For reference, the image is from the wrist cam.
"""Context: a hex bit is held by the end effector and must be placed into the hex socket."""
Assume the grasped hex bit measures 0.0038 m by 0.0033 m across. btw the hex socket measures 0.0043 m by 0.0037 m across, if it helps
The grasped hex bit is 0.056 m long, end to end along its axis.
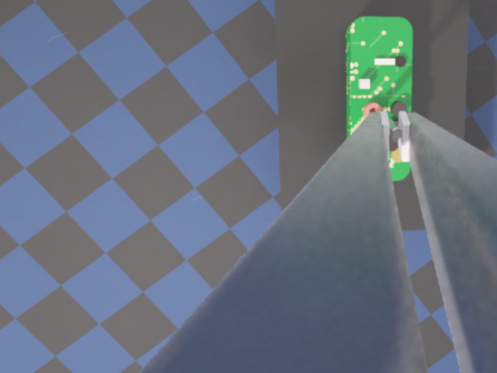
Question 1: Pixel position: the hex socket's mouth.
(373, 112)
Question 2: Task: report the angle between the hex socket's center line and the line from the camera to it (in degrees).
11°
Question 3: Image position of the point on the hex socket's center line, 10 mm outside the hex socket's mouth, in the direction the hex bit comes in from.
(377, 115)
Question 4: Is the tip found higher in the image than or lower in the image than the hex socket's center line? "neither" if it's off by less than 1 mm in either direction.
neither
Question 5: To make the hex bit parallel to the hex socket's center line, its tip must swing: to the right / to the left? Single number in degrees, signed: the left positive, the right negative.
3
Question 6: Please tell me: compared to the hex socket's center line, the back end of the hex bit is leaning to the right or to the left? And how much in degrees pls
left, 3°
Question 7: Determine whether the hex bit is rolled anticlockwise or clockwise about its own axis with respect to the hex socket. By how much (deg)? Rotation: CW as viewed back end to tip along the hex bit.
Hard to tell from this view: somewhere between 6° clockwise and 23° anticlockwise. I'd look again from closer, or from another side.
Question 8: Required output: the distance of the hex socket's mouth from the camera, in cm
18.7 cm
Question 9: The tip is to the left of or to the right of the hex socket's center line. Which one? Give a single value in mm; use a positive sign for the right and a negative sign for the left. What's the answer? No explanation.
1.6
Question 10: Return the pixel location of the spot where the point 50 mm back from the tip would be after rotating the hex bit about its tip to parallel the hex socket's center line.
(403, 130)
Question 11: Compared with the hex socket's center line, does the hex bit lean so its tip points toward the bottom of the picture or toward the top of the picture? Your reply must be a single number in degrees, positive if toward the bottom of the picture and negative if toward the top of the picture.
0
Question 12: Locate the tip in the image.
(378, 111)
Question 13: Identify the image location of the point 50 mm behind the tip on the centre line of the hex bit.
(394, 130)
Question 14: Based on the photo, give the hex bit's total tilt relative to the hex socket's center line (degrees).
3°
